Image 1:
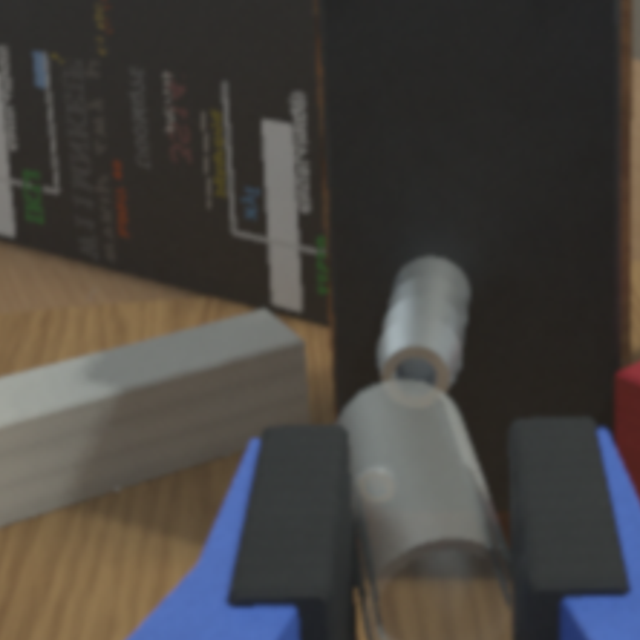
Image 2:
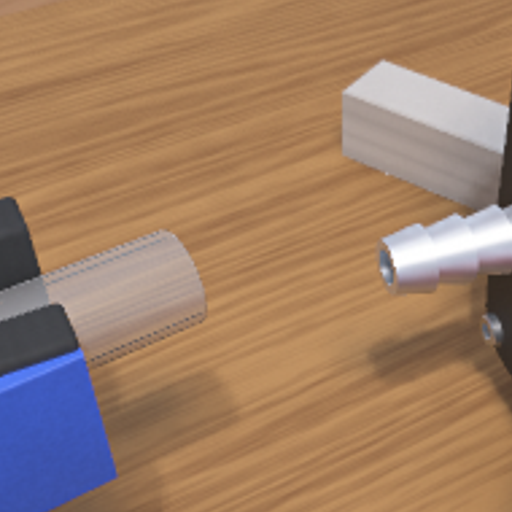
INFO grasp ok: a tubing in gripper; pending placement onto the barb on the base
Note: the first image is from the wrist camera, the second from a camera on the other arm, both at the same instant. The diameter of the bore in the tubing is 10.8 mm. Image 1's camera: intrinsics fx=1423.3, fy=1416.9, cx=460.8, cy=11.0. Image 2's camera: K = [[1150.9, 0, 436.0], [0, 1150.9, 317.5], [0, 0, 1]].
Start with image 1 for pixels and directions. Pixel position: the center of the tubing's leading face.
x=397, y=439

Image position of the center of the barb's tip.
x=415, y=376

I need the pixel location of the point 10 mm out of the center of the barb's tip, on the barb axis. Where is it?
x=408, y=418

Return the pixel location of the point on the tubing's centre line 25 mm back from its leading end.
x=438, y=591

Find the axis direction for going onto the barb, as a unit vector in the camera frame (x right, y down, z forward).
[0.06, -0.21, 0.98]

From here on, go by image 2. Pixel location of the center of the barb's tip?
x=386, y=267

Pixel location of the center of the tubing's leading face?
x=183, y=276

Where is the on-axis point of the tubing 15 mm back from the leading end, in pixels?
x=73, y=320

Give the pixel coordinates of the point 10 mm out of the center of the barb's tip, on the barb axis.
x=320, y=283

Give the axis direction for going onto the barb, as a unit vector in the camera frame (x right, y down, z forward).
[0.91, -0.24, 0.34]

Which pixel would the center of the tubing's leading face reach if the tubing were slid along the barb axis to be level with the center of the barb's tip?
x=391, y=227

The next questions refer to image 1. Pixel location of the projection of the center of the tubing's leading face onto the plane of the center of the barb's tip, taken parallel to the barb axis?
x=422, y=314

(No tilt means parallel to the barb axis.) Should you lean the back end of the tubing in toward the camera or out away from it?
away

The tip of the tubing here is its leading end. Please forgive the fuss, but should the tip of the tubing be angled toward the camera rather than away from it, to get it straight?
Yes

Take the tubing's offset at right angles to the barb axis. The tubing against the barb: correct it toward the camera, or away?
away

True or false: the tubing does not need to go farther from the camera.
False

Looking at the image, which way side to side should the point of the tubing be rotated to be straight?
Right

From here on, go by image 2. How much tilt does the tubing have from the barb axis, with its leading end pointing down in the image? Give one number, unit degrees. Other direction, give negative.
-9

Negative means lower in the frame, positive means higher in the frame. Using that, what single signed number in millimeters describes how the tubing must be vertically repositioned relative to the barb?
-5.2 mm
